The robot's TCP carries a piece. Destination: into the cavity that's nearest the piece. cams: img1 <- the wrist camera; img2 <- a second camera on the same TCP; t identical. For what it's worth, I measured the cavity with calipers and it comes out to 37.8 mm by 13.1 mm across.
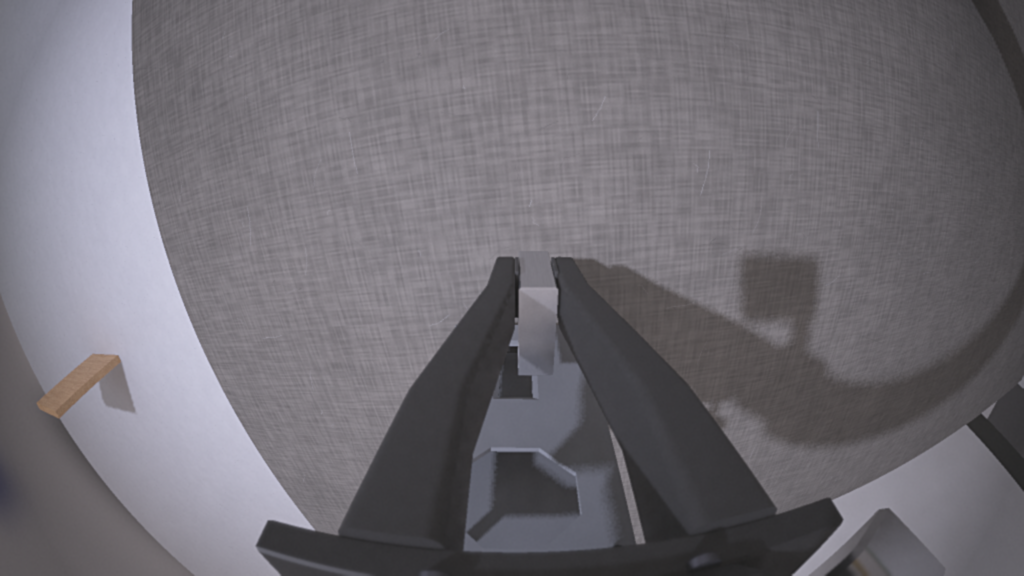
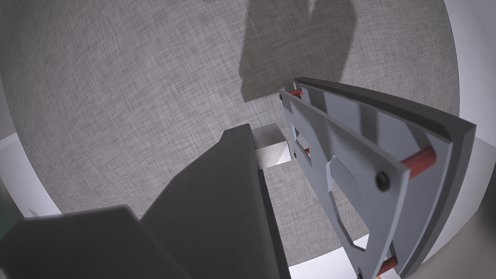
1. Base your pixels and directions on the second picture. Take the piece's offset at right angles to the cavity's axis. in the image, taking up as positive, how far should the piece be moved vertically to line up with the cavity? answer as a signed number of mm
-5.4 mm
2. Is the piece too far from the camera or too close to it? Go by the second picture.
Too close to the camera, by 4.9 mm.
